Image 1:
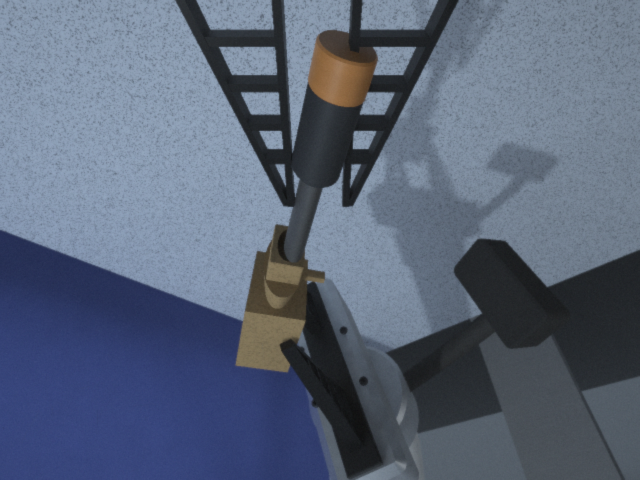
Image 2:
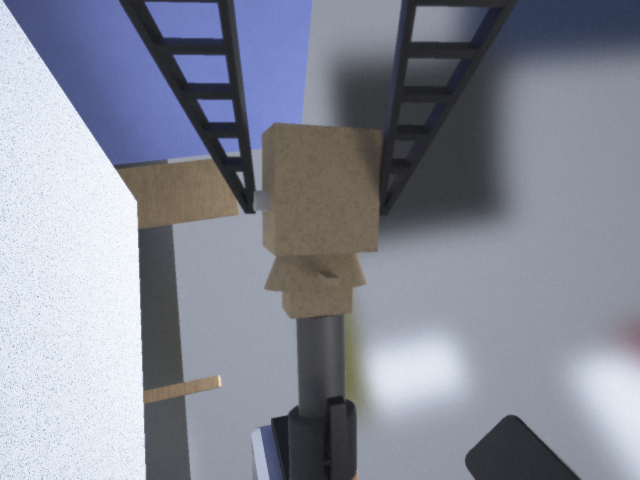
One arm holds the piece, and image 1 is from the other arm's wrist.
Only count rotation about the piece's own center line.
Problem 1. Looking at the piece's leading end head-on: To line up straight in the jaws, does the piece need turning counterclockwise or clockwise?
counterclockwise
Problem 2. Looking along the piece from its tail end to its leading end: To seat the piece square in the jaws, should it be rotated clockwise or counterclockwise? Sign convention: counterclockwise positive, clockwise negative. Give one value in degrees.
-18
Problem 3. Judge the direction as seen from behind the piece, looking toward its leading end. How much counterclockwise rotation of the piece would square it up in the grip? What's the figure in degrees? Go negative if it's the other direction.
-18
